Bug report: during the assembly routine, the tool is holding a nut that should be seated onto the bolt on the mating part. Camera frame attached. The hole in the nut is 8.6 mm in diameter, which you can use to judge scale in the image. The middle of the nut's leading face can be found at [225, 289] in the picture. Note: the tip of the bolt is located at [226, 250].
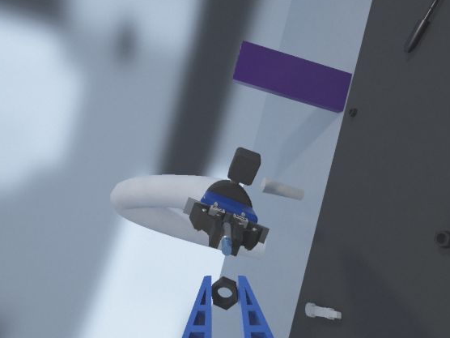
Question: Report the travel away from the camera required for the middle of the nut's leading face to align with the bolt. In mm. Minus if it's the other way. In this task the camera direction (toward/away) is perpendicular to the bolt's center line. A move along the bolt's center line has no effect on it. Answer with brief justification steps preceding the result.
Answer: Leading end at [225, 289], bolt at [226, 250]
Gap along the axis ≈ 57.4 mm
Pushed straight on, it lands at [225, 252]
Its miss has a component of 1.4 px away from the camera
Scale that way ≈ 1.33 px/mm
Offset = 1.4 / 1.33 = 1.1 mm
=> -1.1
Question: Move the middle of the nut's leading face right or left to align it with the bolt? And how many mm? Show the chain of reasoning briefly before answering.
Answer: Leading end at [225, 289], bolt at [226, 250]
Gap along the axis ≈ 57.4 mm
Pushed straight on, it lands at [225, 252]
Its miss has a component of 1.1 px left
Scale that way ≈ 1.34 px/mm
Offset = 1.1 / 1.34 = 0.8 mm
=> Right, 0.8 mm
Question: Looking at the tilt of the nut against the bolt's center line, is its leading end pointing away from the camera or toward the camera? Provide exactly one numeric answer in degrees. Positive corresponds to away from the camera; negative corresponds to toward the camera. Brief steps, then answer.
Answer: If it were straight, the nut would be seen about 26° from end-on
It's seen about 26° from end-on
Its tail end leans 26 - 26 = 0°
=> 0
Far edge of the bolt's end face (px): [226, 255]
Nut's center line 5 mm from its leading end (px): [224, 294]
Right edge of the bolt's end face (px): [231, 250]
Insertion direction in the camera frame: [0.05, -0.01, 1.00]
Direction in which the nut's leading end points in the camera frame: [0.12, -0.01, 0.99]
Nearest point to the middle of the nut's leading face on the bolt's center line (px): [226, 287]
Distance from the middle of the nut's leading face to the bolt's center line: 1.3 mm
